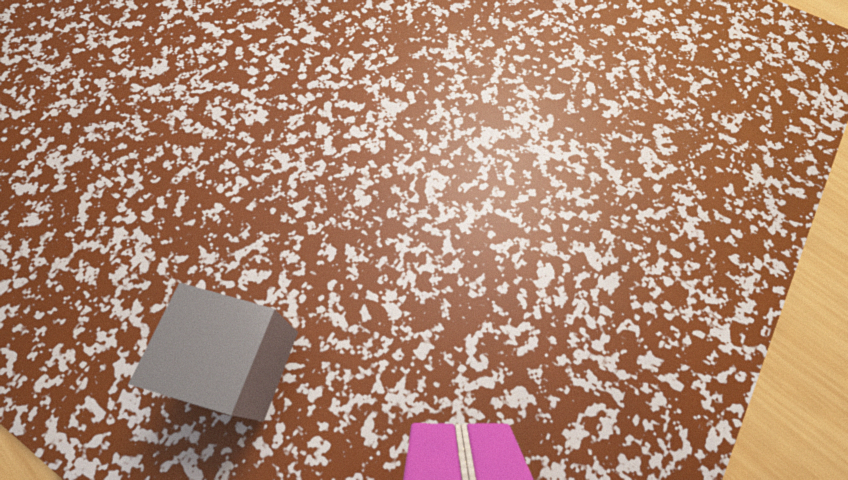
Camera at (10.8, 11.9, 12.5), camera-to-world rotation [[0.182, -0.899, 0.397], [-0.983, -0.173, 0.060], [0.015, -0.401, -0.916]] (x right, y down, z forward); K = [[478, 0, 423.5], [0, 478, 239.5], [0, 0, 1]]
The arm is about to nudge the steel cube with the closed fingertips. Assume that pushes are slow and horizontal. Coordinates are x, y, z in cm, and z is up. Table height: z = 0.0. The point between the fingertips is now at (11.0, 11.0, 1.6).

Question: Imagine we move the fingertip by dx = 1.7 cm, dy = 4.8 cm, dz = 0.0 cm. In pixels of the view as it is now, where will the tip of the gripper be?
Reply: (266, 325)

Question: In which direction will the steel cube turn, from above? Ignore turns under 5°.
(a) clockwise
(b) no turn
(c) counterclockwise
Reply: c

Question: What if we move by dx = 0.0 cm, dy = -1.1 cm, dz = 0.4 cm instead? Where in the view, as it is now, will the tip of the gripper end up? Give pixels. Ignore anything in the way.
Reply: (514, 458)

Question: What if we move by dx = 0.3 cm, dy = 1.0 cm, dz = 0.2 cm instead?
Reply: (415, 421)
